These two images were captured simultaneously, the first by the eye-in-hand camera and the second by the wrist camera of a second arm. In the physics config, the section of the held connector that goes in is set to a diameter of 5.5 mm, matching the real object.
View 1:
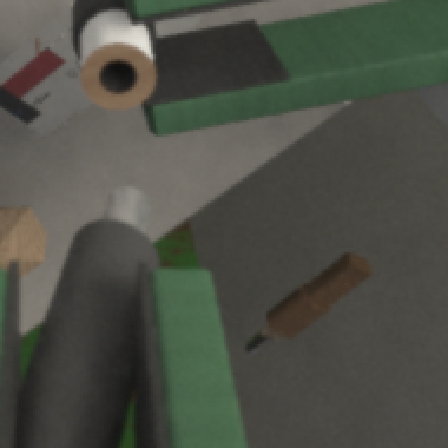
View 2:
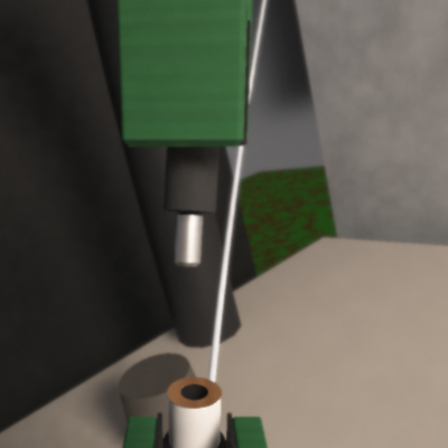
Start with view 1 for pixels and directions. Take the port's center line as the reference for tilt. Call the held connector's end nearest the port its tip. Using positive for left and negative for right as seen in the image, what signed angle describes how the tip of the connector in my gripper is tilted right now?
-13°
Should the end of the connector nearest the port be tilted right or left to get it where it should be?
left
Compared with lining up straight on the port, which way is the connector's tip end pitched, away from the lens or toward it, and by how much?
Away from the lens, 2°
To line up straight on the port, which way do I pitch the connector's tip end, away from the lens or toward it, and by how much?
Toward the lens, 2°
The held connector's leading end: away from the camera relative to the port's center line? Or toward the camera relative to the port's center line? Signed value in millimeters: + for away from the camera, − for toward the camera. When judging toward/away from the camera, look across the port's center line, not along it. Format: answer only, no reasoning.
+1.7
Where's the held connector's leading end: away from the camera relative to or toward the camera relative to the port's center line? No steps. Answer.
away
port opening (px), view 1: (118, 76)
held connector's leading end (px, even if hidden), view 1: (130, 201)
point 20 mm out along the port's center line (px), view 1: (125, 149)
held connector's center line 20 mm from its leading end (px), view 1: (98, 312)
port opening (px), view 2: (194, 392)
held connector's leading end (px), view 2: (186, 265)
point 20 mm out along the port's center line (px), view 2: (194, 307)
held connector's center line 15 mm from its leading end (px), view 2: (190, 191)
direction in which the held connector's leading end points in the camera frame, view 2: [-0.05, 1.00, 0.02]
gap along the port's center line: 28.9 mm
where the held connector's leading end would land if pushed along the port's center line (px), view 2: (186, 391)
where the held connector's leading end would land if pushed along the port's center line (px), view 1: (118, 86)
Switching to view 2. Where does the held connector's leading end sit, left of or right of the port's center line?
left
